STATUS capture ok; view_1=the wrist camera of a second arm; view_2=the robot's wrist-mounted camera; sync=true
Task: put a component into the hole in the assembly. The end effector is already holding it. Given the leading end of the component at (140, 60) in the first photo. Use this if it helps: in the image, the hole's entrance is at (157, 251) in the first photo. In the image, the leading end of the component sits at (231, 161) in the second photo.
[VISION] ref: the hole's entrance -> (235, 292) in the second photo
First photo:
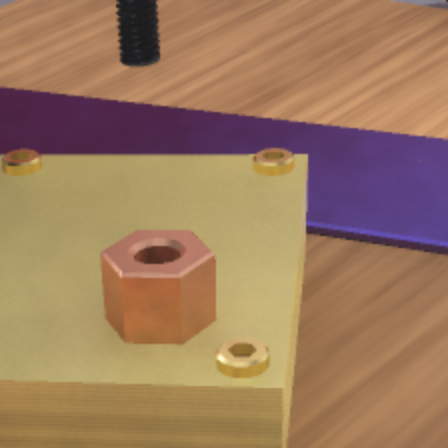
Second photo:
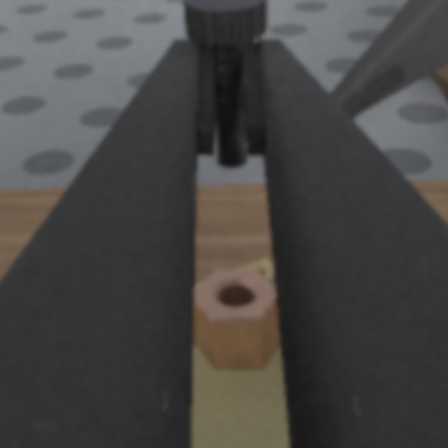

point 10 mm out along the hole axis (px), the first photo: (153, 178)
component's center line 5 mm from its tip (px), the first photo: (137, 17)
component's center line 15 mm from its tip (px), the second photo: (228, 72)
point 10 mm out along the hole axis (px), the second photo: (232, 241)
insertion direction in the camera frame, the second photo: [0.08, 0.94, 0.34]
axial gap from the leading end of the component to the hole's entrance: 24.8 mm
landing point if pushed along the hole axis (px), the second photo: (239, 295)
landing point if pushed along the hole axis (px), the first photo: (150, 251)

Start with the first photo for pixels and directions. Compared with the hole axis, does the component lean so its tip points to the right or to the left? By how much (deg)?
0°

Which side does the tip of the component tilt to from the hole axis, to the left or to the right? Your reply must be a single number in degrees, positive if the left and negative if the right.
0

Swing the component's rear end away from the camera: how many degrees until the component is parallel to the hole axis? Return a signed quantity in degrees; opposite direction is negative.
1

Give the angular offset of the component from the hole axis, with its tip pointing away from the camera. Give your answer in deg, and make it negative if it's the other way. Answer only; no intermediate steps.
1

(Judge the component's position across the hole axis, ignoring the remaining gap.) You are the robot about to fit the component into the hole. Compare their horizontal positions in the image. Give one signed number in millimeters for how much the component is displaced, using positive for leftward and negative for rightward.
+0.9 mm

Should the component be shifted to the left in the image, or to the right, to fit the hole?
It should be shifted to the right.
